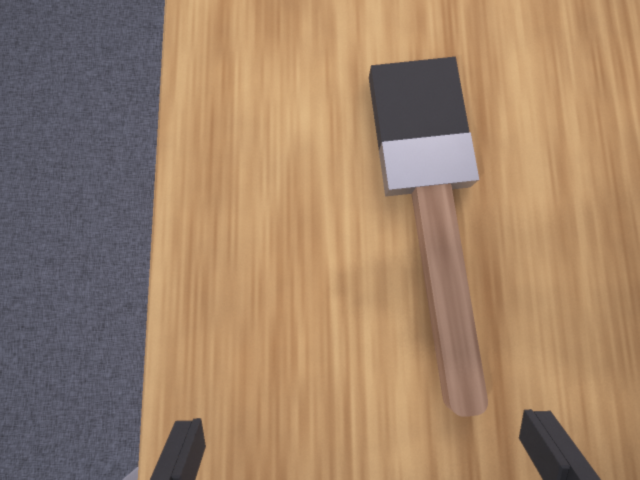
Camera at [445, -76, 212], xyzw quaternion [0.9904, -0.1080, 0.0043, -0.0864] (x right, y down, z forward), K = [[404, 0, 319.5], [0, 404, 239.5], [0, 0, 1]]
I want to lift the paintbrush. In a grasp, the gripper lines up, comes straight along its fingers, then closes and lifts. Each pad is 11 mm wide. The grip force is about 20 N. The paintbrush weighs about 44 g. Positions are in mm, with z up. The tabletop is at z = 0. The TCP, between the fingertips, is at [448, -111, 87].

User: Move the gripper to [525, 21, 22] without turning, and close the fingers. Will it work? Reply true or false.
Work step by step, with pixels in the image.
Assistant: Open fingertips: [345, 90] and [526, 85]
Their height above the table: 22 mm
Way in: clear.
Between the pads: nothing. They close 8 mm short of it.
Answer: false

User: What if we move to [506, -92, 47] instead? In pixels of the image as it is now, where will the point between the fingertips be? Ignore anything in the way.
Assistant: [482, 316]

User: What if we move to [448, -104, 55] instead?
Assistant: [349, 383]

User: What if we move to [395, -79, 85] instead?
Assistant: [167, 355]

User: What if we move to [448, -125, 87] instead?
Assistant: [373, 478]
